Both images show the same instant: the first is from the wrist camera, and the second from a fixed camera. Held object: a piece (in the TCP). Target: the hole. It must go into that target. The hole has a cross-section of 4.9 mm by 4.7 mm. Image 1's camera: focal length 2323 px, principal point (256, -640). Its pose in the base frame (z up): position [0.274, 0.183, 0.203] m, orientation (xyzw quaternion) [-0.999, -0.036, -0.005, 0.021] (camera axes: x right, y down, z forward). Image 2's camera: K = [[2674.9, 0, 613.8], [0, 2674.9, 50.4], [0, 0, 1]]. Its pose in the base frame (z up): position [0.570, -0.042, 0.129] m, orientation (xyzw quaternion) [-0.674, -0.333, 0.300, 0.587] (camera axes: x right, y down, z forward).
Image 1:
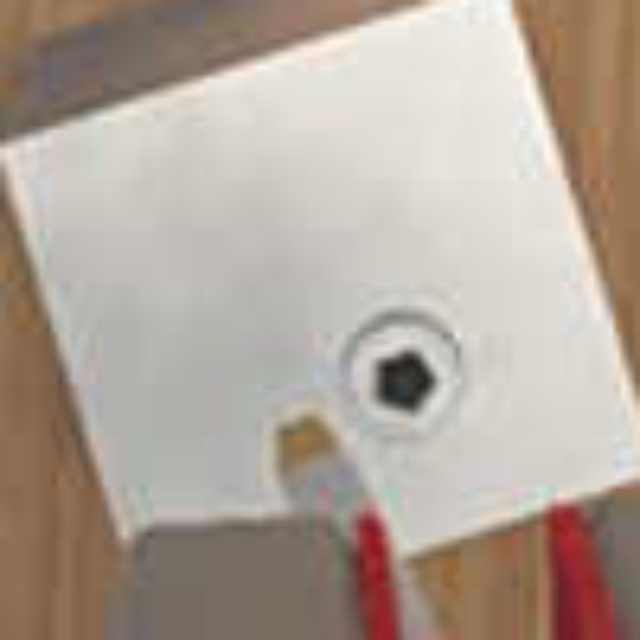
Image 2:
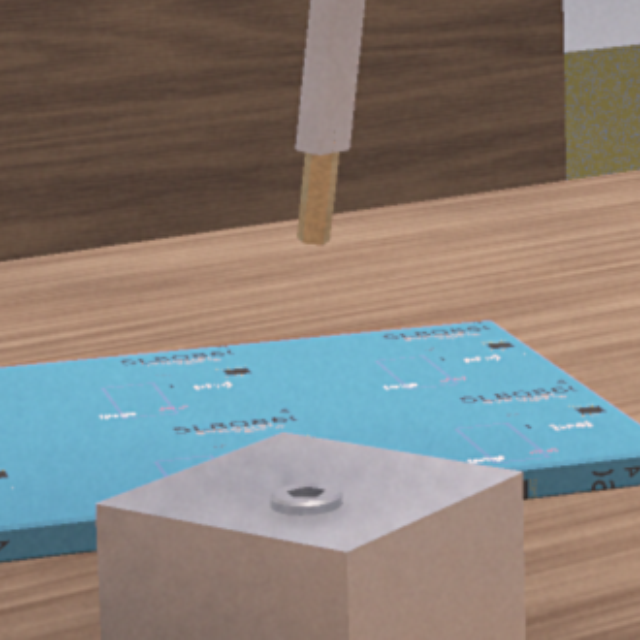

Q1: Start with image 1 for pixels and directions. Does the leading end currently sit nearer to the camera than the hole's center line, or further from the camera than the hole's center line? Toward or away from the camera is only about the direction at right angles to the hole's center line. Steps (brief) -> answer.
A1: Image 1: leading end at (305, 446), hole at (404, 381)
Image 2: leading end at (313, 241), hole at (306, 492)
Let g be the gap along the axis, d the offset away from image 1's camera, and s the offset to the right in image 1
s ≈ -7.0 mm
In image 1 it looks 2.4 mm out along the axis: 0.37 g + 0.93 d + 0.05 s = 2.4
In image 2 it looks 31.0 mm out along the axis: 0.96 g - 0.19 d - 0.21 s = 31.0
Solving: g = 29.1 mm, d = -8.6 mm
Final answer: nearer
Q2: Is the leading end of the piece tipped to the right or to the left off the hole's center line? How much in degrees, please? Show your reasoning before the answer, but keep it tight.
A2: Leading end at (305, 446)
10 mm back along its center line: (331, 508)
If it were straight, that would be at (311, 523)
The difference has a component of 21.8 px to the right
At about 18.08 px/mm, that's 21.8 / 18.08 = 1.2 mm
Its tail end leans asin(1.2 / 10) = 7° that way, so its leading end points to the left
Final answer: 7° left
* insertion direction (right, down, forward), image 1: [-0.01, 0.04, 1.00]
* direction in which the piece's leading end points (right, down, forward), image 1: [-0.12, 0.12, 0.99]
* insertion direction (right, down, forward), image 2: [0.01, 0.99, 0.13]
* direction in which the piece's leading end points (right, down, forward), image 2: [-0.12, 0.98, 0.16]
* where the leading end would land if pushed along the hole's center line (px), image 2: (319, 466)
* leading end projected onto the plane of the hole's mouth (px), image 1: (291, 275)
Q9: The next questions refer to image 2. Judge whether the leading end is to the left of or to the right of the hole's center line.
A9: right
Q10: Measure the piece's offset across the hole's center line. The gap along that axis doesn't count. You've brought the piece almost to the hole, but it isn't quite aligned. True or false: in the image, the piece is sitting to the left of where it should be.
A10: False
